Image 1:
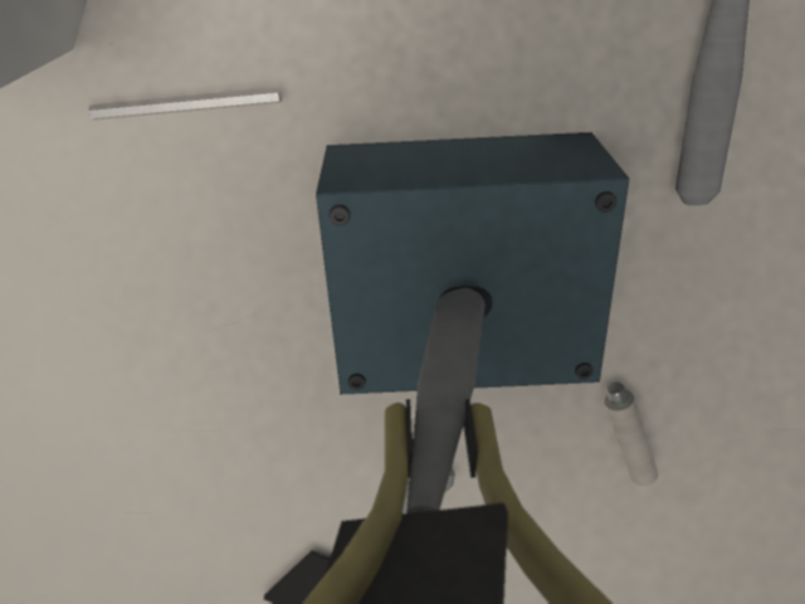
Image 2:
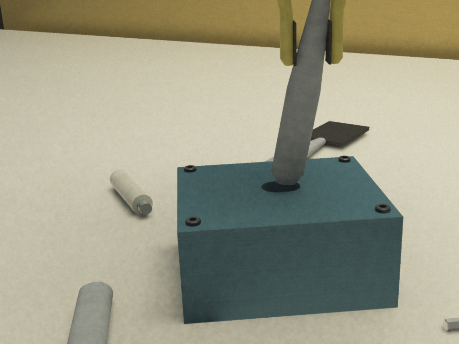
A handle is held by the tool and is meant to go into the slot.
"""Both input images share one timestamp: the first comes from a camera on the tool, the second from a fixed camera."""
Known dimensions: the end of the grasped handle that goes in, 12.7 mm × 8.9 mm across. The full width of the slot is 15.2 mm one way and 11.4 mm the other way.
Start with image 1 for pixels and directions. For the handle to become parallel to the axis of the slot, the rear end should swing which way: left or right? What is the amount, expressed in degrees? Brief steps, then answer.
Leading end at [461, 297]
50 mm back along its center line: [438, 426]
If it were straight, that would be at [485, 429]
The difference has a component of 46.1 px left
At about 4.98 px/mm, that's 46.1 / 4.98 = 9.3 mm
Its rear end leans asin(9.3 / 50) = 11° that way, so its leading end points right
Answer: right, 11 degrees
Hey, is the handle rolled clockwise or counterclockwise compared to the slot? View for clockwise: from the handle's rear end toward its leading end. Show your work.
Across its leading end, its midline runs from [448, 300] to [475, 294]
Matched to the slot, that would run from [447, 296] to [476, 298]
So it's rolled about 17° counterclockwise
Answer: counterclockwise
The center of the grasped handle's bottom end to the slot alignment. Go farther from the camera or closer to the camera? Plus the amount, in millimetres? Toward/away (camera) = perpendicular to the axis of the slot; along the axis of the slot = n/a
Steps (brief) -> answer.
Image 1: leading end at [461, 297], slot at [464, 304]
Image 2: leading end at [285, 182], slot at [280, 186]
Let g be the gap along the axis, d the offset away from image 1's camera, and s the offset to the right in image 1
s ≈ -0.5 mm
In image 1 it looks -1.9 mm out along the axis: 0.55 g + 0.84 d = -1.9
In image 2 it looks 1.6 mm out along the axis: 0.93 g + 0.35 d - 0.11 s = 1.6
Solving: g = 3.3 mm, d = -4.4 mm
Answer: farther, 4.4 mm
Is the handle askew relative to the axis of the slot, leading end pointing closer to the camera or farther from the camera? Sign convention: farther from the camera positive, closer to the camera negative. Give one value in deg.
2
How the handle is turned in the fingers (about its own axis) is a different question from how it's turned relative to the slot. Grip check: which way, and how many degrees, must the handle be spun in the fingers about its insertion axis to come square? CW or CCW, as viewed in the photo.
CW 21°
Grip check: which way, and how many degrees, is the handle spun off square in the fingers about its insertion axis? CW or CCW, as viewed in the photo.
CCW 21°
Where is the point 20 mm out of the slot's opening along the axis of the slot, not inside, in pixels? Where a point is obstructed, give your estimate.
[473, 348]
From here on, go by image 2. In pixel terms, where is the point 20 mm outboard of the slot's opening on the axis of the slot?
[280, 137]
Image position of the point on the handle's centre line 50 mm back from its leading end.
[311, 51]
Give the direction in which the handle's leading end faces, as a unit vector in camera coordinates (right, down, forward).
[-0.15, 0.93, 0.33]
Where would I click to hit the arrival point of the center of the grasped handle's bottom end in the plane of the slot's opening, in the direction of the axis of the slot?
[285, 190]
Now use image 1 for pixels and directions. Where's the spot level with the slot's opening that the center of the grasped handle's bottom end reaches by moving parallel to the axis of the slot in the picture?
[460, 291]
